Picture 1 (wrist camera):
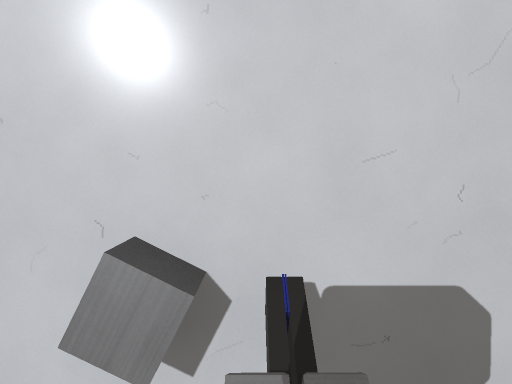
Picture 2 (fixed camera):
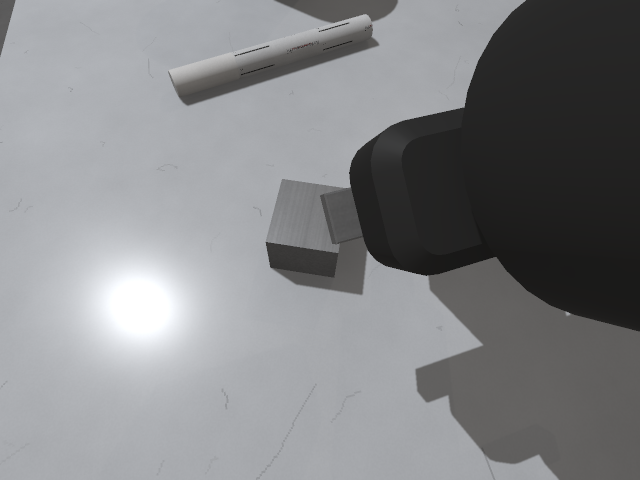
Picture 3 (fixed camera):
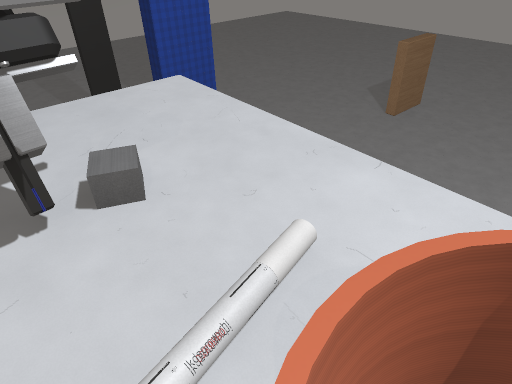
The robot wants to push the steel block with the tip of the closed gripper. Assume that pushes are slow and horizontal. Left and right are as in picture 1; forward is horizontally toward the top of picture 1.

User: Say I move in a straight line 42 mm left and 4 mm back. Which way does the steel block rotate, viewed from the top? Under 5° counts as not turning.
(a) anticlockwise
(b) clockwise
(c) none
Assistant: a

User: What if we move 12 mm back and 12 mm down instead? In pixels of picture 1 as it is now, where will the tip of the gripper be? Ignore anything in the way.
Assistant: (279, 309)

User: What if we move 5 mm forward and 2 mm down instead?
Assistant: (282, 274)
